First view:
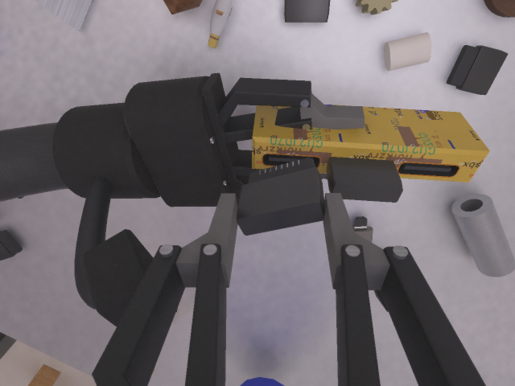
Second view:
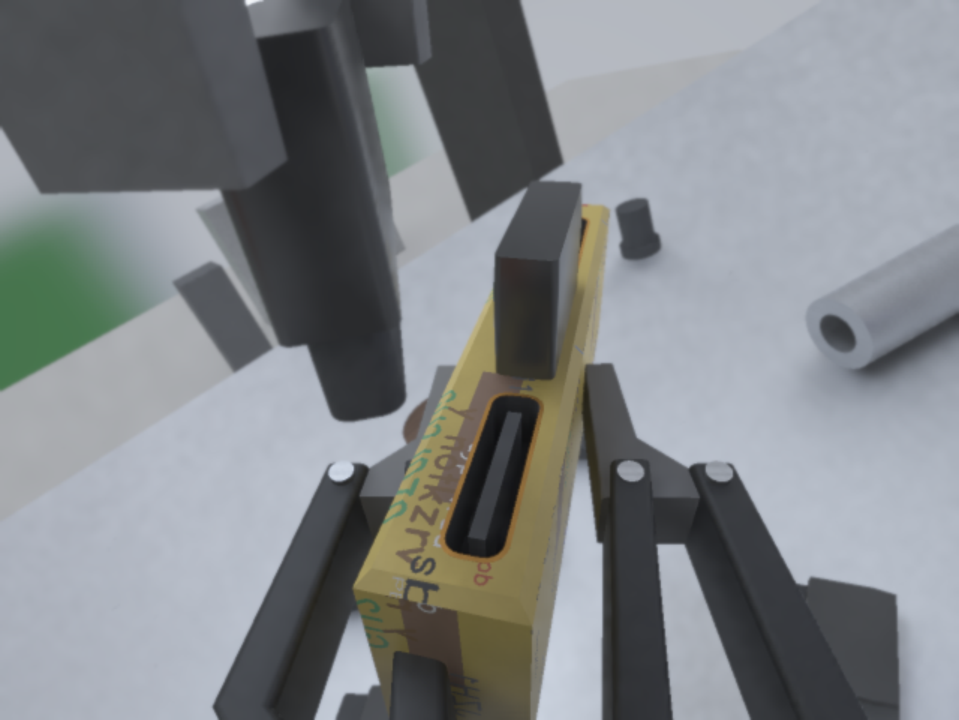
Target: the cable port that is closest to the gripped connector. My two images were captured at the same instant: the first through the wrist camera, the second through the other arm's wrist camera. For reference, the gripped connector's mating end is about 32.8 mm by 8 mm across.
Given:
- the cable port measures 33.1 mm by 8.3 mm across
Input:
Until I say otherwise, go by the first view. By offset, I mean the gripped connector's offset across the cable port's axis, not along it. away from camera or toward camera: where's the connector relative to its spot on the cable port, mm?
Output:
toward camera, 14.7 mm
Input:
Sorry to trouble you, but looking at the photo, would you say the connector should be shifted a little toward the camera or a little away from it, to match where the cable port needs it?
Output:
away
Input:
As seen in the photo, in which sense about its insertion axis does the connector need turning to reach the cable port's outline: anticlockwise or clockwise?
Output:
clockwise
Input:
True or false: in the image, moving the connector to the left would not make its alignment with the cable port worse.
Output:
False
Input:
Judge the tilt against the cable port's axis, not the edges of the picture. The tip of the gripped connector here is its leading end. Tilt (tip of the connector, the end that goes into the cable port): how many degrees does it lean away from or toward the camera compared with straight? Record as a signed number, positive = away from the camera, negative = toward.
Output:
4°
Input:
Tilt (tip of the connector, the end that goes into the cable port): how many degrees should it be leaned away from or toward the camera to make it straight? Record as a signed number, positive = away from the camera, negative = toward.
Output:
-4°
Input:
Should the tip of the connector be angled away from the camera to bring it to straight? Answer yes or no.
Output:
no
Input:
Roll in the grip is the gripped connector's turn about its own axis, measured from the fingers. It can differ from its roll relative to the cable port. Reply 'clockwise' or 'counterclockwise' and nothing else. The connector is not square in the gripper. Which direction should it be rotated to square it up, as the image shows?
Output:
clockwise
